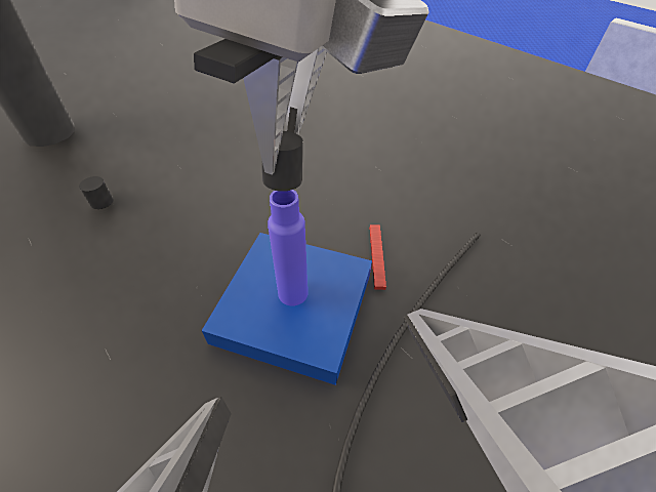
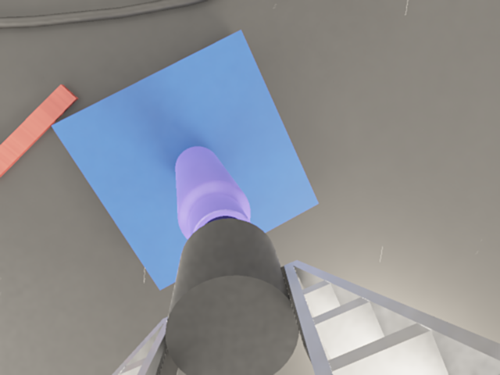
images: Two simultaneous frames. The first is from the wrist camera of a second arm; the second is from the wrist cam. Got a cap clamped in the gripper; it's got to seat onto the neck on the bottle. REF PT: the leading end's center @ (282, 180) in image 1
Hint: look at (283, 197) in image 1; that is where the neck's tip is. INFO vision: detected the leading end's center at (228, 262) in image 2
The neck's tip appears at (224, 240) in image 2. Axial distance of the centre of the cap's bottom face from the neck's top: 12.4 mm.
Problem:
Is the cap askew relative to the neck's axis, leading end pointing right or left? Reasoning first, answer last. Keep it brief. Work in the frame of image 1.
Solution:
Leading end at (282, 180)
20 mm back along its center line: (281, 149)
If it were straight, that would be at (279, 152)
The difference has a component of 2.5 px right
At about 1.81 px/mm, that's 2.5 / 1.81 = 1.4 mm
Its back end leans asin(1.4 / 20) = 4° that way, so its leading end points left
Answer: Left
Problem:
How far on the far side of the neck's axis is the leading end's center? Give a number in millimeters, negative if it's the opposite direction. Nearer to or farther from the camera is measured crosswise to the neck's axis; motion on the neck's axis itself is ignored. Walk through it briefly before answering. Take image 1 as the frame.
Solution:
Image 1: leading end at (282, 180), neck at (283, 197)
Image 2: leading end at (228, 262), neck at (224, 240)
Let g be the gap along the axis, d the offset away from image 1's camera, and s the offset to the right in image 1
s ≈ 0.1 mm
In image 1 it looks 9.8 mm out along the axis: 0.75 g + 0.66 d = 9.8
In image 2 it looks -0.7 mm across the axis (right is positive): -0.83 d - 0.56 s = -0.7
Solving: g = 12.4 mm, d = 0.8 mm
Answer: +0.8
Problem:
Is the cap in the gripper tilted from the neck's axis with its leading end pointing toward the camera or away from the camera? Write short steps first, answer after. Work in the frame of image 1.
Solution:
Leading end at (282, 180)
20 mm back along its center line: (281, 149)
If it were straight, that would be at (279, 152)
The difference has a component of 2.4 px away from the camera
At about 1.07 px/mm, that's 2.4 / 1.07 = 2.2 mm
Its back end leans asin(2.2 / 20) = 6° that way, so its leading end points toward the camera
Answer: Toward
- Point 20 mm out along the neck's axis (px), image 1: (281, 170)
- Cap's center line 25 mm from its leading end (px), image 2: (232, 332)
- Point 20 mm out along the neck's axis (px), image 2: (236, 275)
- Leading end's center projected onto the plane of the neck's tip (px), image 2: (222, 243)
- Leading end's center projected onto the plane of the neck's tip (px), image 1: (283, 196)
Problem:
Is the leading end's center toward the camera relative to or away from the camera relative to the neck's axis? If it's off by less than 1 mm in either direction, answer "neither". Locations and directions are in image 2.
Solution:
neither
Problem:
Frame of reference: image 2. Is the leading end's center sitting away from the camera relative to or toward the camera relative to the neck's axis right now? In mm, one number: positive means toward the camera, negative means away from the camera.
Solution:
-0.4
